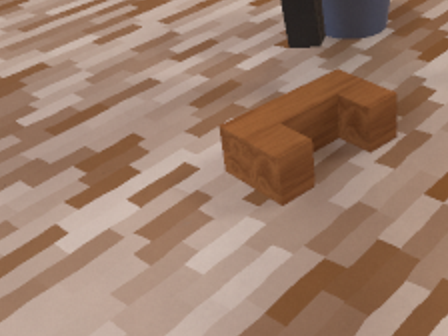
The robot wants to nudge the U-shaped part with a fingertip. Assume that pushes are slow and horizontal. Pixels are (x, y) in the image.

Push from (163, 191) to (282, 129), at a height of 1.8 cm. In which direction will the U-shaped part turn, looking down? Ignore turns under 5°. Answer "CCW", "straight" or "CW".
straight
